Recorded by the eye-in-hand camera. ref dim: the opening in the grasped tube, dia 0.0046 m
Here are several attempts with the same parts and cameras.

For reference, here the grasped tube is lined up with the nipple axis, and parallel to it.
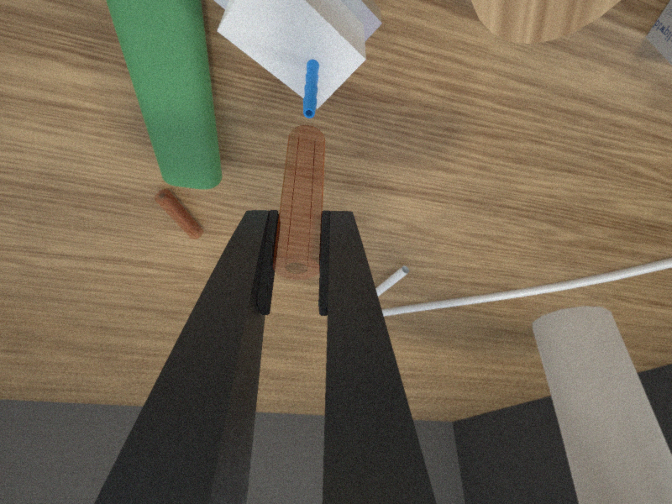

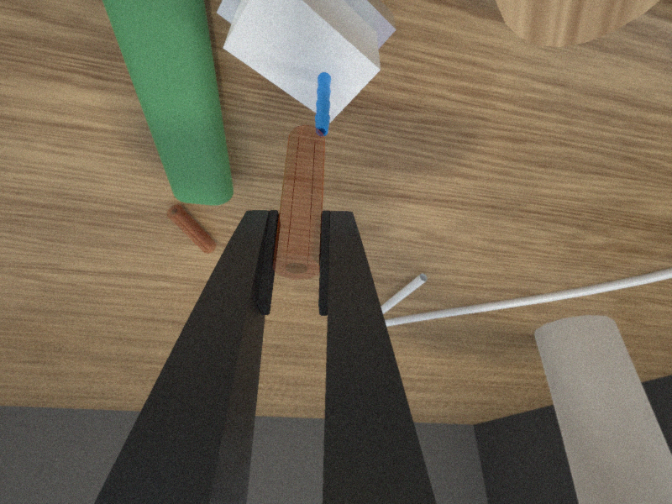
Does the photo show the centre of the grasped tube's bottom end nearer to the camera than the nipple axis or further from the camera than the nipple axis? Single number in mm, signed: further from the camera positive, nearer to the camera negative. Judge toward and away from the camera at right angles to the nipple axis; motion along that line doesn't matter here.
1.6
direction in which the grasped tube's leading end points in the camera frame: [0.01, -0.84, 0.55]

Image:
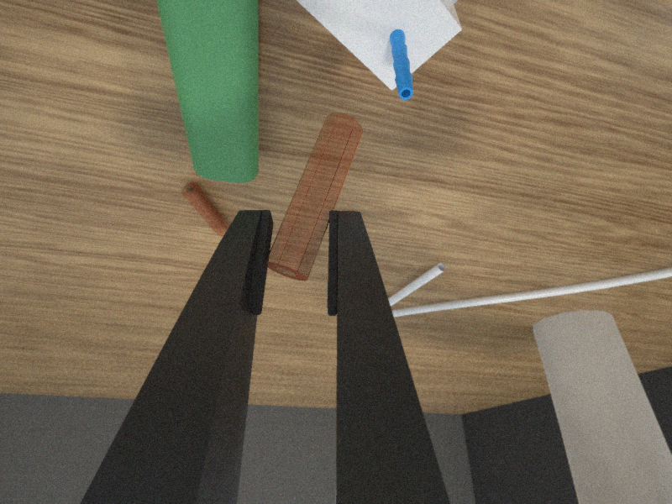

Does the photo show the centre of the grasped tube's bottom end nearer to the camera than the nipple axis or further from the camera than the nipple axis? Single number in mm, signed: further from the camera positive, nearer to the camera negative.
5.4
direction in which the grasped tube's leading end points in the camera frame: [0.32, -0.90, 0.31]

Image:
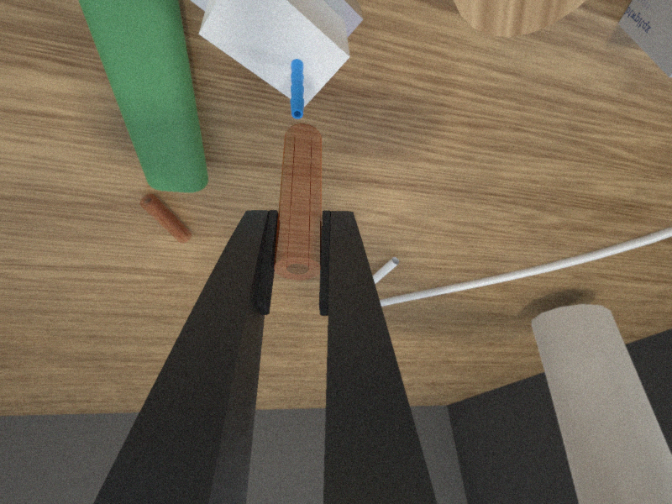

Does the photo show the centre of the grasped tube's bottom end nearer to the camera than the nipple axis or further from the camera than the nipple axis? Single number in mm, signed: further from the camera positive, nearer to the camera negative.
-1.3
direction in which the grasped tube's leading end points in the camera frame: [-0.02, -0.85, 0.53]
